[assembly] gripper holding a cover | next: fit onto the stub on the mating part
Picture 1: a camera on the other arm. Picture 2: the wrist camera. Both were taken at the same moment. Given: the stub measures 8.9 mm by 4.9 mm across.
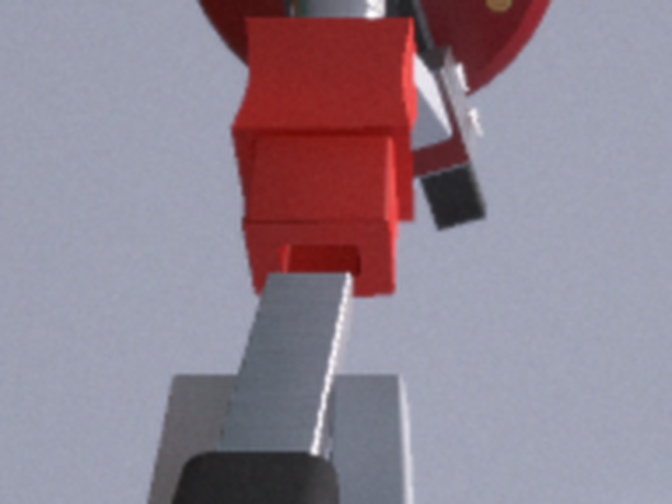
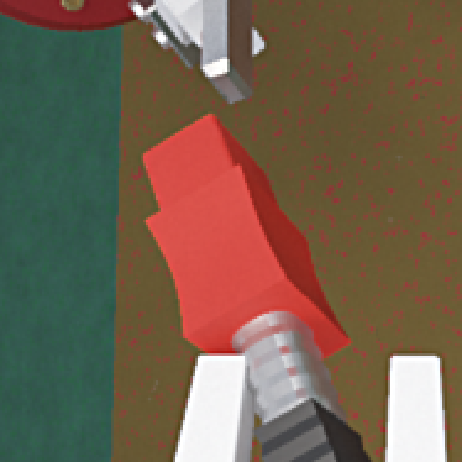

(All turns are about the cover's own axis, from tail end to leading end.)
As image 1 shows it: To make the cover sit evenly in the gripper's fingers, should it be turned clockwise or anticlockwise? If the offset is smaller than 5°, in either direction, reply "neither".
Anticlockwise
